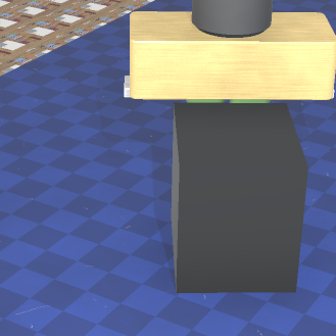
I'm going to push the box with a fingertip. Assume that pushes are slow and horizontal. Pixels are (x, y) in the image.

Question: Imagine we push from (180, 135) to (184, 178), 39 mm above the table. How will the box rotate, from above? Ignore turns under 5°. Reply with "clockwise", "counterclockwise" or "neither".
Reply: counterclockwise

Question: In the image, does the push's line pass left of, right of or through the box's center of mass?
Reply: Left of it

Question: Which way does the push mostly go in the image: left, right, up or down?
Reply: down
